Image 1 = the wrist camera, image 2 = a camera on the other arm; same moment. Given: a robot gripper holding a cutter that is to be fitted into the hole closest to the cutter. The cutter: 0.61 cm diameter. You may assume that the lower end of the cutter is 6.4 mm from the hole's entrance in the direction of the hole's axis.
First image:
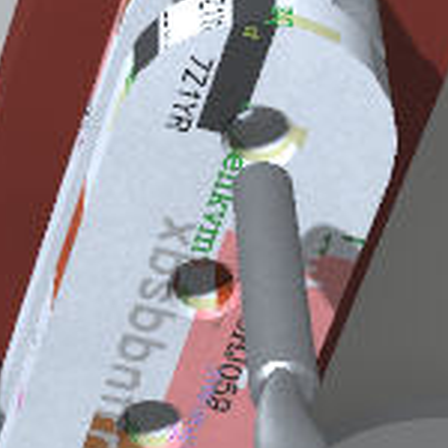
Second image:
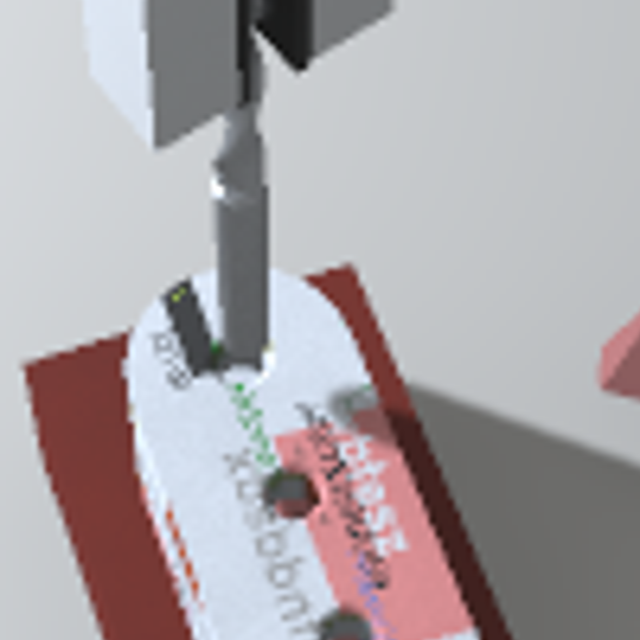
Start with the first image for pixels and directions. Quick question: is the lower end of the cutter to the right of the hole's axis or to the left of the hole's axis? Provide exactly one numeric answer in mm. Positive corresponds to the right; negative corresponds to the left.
0.1
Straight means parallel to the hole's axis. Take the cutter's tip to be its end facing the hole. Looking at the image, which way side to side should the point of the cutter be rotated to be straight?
Right
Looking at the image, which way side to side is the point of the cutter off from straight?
Left
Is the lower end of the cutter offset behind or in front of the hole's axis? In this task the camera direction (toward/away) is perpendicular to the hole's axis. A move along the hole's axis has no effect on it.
behind
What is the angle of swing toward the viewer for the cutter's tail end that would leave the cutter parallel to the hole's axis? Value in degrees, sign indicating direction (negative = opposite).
-3
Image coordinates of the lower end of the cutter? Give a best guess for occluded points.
(262, 184)
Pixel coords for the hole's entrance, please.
(259, 138)
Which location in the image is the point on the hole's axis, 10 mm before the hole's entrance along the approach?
(261, 196)
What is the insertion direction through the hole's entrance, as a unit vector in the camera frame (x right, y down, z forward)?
[0.03, -0.41, 0.91]
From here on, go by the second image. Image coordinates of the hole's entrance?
(240, 359)
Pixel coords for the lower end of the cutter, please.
(245, 340)
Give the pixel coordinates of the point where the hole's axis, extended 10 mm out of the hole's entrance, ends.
(238, 320)
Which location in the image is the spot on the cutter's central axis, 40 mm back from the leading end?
(238, 143)
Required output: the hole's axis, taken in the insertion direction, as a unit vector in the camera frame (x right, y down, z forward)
[0.04, 0.48, 0.87]
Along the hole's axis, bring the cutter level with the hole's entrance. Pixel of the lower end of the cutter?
(246, 365)
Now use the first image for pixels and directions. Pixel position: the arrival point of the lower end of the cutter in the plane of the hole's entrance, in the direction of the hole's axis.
(260, 147)
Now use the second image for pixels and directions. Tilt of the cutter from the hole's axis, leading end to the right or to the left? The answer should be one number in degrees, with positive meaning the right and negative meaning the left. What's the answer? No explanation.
0
